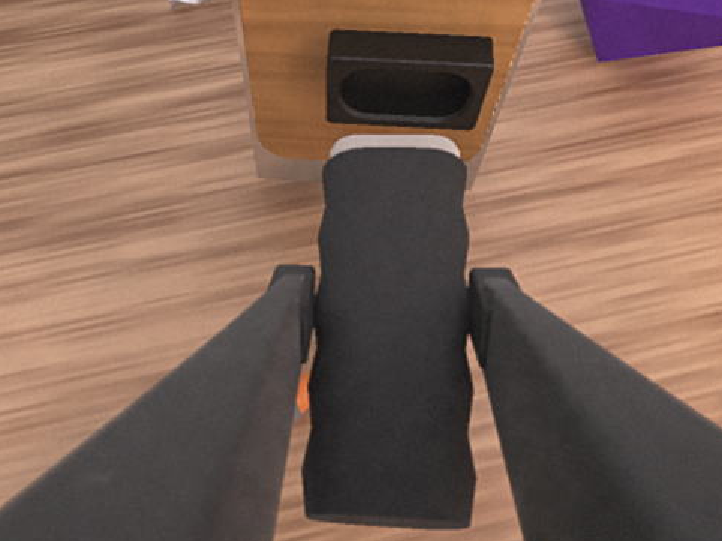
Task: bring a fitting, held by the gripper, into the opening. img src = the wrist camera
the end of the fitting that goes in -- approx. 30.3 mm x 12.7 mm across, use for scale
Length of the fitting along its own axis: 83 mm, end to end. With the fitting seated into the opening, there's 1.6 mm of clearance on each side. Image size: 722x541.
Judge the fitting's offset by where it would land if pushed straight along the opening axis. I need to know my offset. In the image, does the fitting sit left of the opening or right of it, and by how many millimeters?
Left of it, 2.2 mm
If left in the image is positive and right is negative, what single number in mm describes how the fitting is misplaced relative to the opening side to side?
+2.2 mm
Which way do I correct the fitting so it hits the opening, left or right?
right
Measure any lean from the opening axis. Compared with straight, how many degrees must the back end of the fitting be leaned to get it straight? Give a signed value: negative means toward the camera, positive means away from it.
-2°
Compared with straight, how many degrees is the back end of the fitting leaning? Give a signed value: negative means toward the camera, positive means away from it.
+2°
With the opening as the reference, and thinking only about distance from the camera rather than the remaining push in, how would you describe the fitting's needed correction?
Further from the camera
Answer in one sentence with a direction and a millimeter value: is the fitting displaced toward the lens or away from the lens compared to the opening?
It is displaced 6.9 mm toward the lens.
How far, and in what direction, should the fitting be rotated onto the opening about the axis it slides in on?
3 degrees clockwise
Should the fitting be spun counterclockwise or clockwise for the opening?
Clockwise
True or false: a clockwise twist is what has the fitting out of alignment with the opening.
False
